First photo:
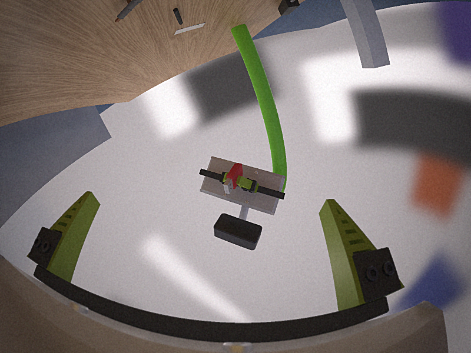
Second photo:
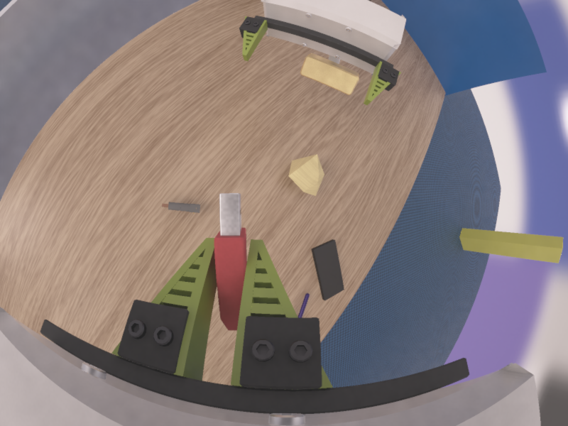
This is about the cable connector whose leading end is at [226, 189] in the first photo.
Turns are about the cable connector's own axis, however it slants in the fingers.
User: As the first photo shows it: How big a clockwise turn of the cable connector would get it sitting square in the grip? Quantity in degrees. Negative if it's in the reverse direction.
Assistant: +10
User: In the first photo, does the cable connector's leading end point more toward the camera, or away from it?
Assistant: Toward
